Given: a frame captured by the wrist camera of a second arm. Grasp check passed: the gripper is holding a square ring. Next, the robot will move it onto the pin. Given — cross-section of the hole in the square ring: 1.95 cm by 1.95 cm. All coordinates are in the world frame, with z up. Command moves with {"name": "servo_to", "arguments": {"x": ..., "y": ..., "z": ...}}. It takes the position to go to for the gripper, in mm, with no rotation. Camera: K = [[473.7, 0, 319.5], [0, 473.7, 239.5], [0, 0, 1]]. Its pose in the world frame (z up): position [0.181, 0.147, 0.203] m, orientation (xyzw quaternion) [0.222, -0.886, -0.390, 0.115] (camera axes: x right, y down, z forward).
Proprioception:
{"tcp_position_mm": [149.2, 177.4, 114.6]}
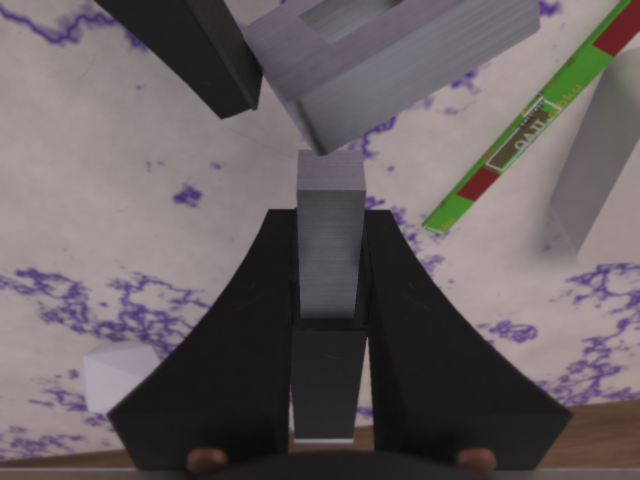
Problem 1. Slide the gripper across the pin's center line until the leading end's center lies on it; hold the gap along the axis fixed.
{"name": "servo_to", "arguments": {"x": 156.8, "y": 181.5, "z": 114.3}}
